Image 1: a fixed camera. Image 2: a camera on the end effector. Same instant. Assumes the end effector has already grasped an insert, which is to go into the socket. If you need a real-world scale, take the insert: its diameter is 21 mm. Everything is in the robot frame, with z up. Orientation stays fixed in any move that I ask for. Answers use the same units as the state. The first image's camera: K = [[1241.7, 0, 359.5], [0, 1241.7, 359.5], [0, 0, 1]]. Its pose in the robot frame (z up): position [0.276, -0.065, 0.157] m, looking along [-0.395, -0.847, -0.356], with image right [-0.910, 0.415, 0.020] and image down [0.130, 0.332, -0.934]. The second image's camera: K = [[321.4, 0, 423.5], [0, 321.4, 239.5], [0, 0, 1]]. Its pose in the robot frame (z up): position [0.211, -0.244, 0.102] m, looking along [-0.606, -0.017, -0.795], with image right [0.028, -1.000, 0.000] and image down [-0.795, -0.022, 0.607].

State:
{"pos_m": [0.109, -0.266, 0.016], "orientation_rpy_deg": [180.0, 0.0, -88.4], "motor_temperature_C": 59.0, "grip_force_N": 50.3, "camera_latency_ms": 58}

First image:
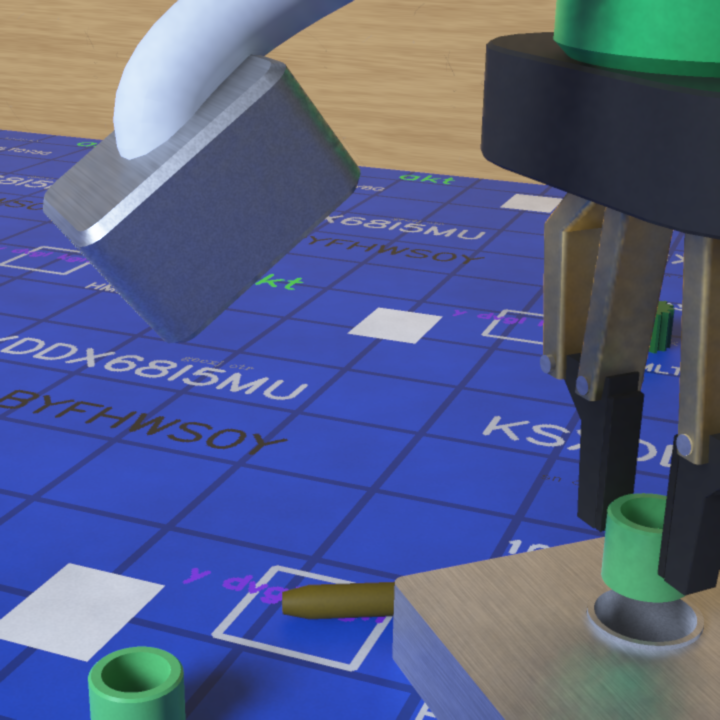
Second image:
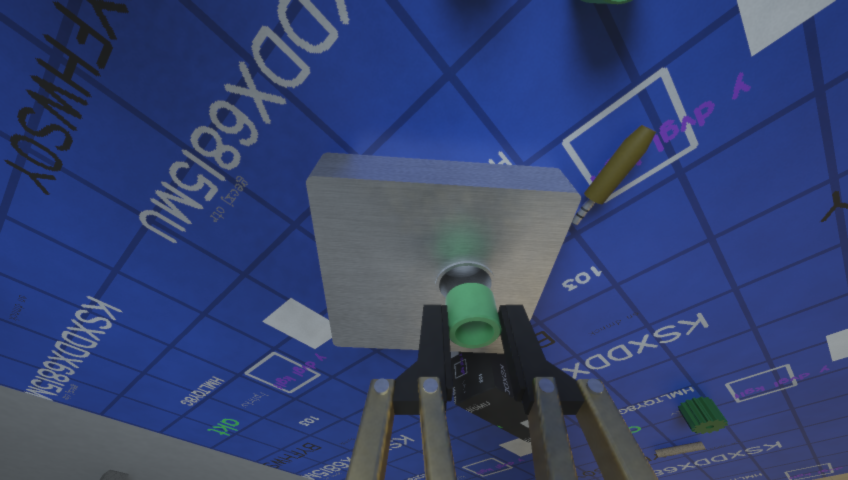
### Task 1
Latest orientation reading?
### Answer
[180.0, 0.0, -88.4]
